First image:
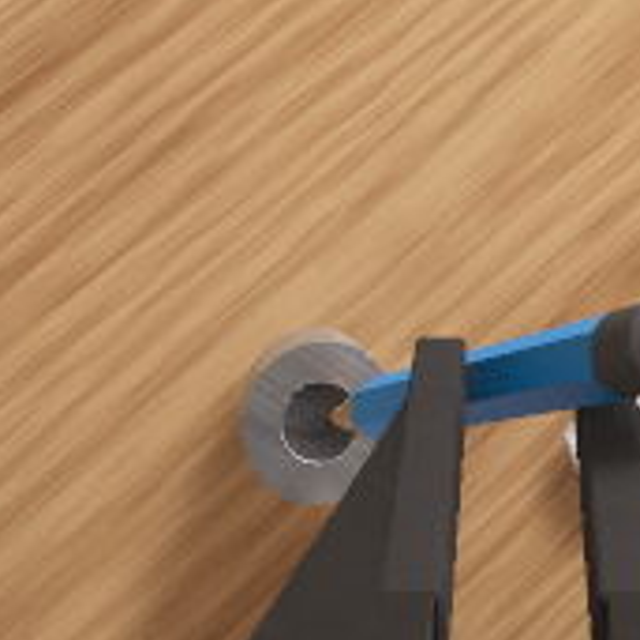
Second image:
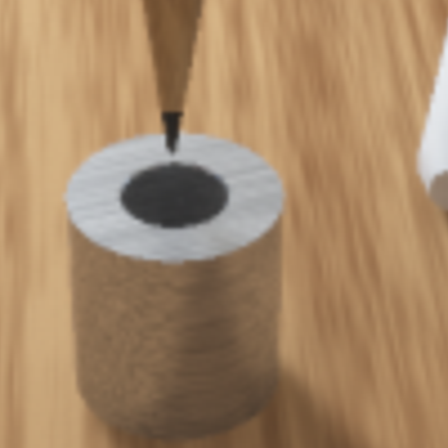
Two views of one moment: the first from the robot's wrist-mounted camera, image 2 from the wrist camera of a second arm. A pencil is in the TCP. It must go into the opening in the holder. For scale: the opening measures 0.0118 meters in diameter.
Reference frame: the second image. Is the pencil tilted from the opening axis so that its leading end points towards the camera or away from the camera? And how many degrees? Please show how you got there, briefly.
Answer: If it were straight, the pencil would be seen about 55° from end-on
It's seen about 76° from end-on
Its back end leans 76 - 55 = 21° away from the camera, so its leading end points towards the camera
So: 21° towards
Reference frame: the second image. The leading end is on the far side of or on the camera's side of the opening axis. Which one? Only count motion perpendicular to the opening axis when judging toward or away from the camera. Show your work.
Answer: Leading end at (171, 152), opening at (174, 194)
Gap along the axis ≈ 4.7 mm
Pushed straight in, it lands at (172, 187)
Its miss has a component of 6.8 px away from the camera
Scale that way ≈ 5.35 px/mm
Offset = 6.8 / 5.35 = 1.3 mm
So: Far side
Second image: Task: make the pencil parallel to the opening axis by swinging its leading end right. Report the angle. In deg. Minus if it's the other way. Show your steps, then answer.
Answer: Leading end at (171, 152)
10 mm back along its center line: (172, 62)
If it were straight, that would be at (170, 75)
The difference has a component of 2.1 px right
At about 9.38 px/mm, that's 2.1 / 9.38 = 0.2 mm
Its back end leans asin(0.2 / 10) = 1° that way, so its leading end points left
So: 1
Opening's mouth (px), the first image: (320, 422)
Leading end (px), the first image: (328, 419)
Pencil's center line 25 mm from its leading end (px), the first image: (393, 405)
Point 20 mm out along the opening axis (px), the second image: (172, 38)
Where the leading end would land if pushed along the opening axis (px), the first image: (326, 415)
